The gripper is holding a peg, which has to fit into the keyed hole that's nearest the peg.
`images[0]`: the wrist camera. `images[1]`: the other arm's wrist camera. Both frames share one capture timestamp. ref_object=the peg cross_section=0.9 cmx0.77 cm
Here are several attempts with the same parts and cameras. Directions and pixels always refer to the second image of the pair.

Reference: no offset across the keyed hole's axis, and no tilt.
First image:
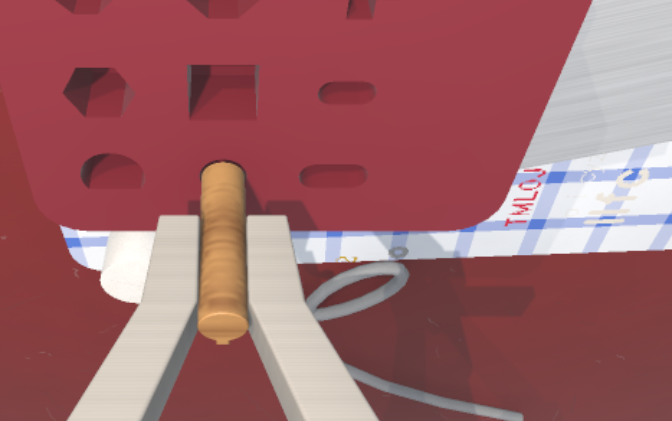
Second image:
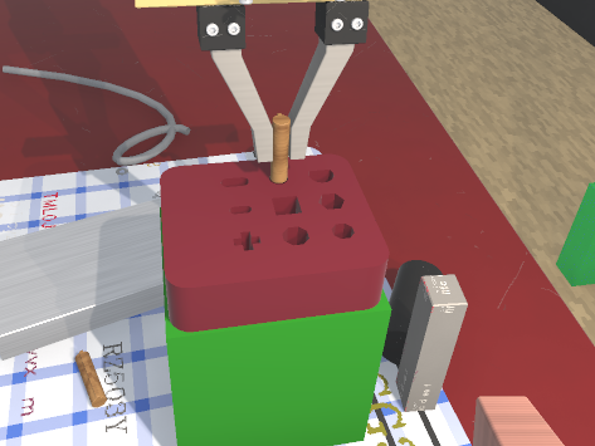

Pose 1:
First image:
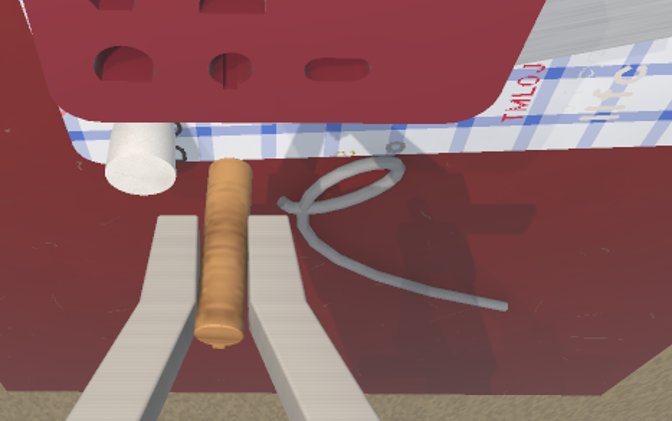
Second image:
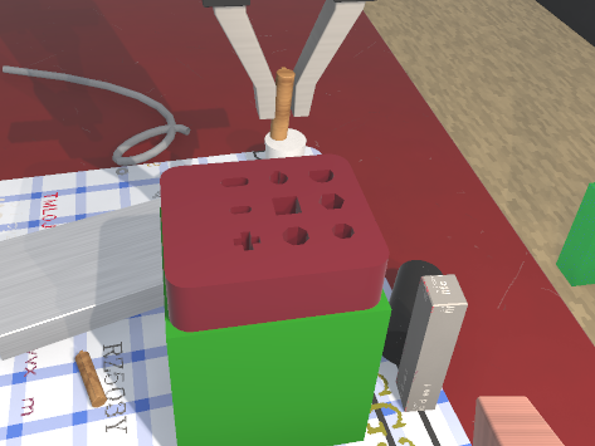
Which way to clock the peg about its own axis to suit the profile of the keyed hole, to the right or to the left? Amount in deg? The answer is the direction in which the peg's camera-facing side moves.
0.4 degrees left
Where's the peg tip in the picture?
(278, 136)
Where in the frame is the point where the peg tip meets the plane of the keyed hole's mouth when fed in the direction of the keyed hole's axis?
(276, 171)
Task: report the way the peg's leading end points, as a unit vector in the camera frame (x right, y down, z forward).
[-0.11, 0.82, 0.56]
